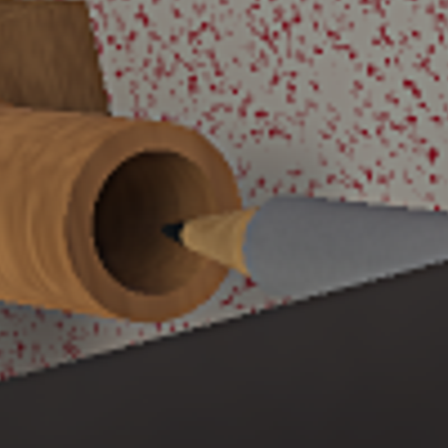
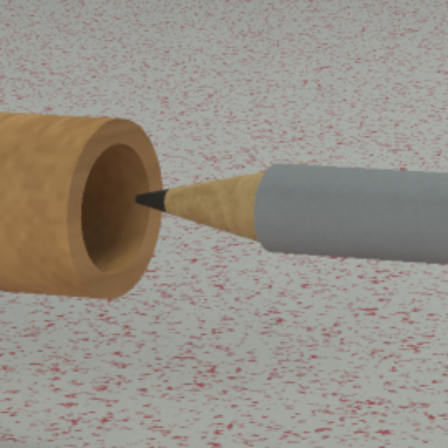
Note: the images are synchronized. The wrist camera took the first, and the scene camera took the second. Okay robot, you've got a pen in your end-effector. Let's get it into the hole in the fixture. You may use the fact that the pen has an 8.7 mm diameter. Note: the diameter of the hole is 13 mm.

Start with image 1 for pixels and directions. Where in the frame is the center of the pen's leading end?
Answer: (165, 230)
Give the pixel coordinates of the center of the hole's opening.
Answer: (157, 222)
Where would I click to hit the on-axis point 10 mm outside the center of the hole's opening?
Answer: (233, 232)
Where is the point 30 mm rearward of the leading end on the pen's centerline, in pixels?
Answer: (409, 261)
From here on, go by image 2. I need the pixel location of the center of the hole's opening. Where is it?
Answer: (116, 208)
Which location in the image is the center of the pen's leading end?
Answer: (137, 199)
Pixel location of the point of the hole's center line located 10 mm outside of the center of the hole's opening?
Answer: (205, 214)
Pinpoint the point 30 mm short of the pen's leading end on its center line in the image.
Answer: (412, 216)
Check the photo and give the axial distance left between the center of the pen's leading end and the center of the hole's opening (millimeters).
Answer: 2.5 mm
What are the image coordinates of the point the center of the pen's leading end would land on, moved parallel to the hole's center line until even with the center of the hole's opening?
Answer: (115, 197)
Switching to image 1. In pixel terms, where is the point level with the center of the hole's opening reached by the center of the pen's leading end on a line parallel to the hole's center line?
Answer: (146, 227)
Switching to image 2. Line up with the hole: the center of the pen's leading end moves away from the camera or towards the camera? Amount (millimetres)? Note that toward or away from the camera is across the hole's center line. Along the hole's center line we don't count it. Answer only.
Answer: away, 0.4 mm
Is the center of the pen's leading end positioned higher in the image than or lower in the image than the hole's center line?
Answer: higher
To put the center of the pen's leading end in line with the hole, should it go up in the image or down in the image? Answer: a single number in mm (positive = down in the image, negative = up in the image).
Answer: 1.1
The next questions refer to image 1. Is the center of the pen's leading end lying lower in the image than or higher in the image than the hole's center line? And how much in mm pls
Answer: lower, 0.6 mm
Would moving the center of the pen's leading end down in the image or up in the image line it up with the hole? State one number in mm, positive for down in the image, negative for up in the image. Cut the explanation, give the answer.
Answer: -0.6
